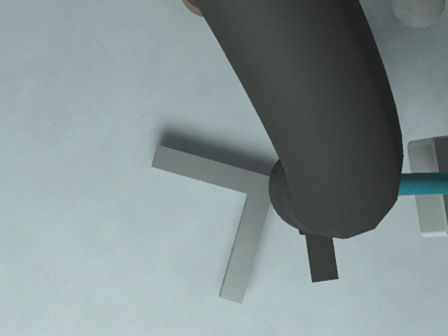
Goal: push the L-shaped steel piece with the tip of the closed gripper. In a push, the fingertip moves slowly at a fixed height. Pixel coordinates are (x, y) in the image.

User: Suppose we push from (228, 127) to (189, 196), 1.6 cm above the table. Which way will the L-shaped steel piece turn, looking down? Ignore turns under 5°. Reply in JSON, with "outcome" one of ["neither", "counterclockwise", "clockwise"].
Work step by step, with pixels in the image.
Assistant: In the image, it goes mostly down.
The center of mass is at (227, 207).
The push's line passes left of the center of mass.
Pushing down, left of the center of mass, turns it counterclockwise.
Answer: {"outcome": "counterclockwise"}
